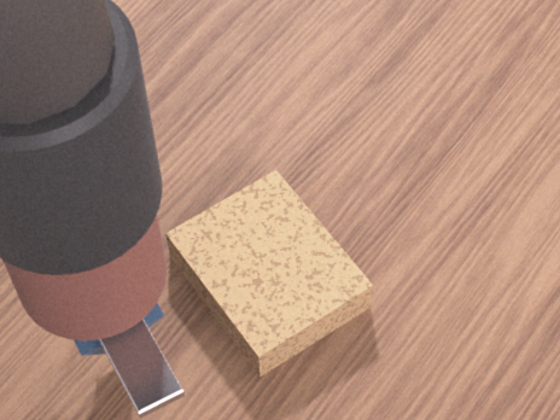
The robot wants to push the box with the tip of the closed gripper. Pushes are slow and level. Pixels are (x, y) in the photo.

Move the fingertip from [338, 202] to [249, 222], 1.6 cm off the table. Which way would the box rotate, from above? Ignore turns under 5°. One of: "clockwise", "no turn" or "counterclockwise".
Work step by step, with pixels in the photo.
In the photo, it goes mostly left.
The center of mass is at [268, 270]. Projected to the push's height, it's at [268, 265].
The push's line passes above the center of mass.
Pushing left, above the center of mass, turns it counterclockwise.
Answer: counterclockwise
